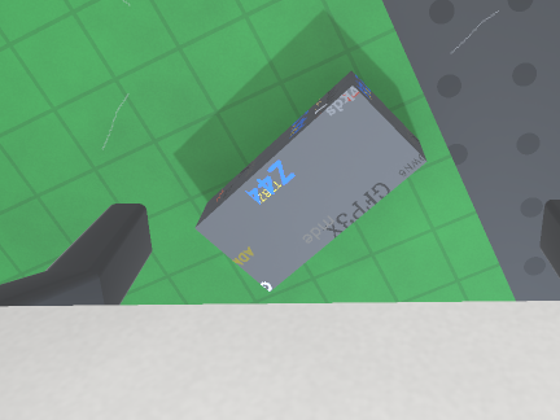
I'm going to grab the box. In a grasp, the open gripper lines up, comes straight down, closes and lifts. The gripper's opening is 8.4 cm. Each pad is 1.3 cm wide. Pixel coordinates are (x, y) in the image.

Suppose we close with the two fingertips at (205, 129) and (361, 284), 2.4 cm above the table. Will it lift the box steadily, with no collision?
No.
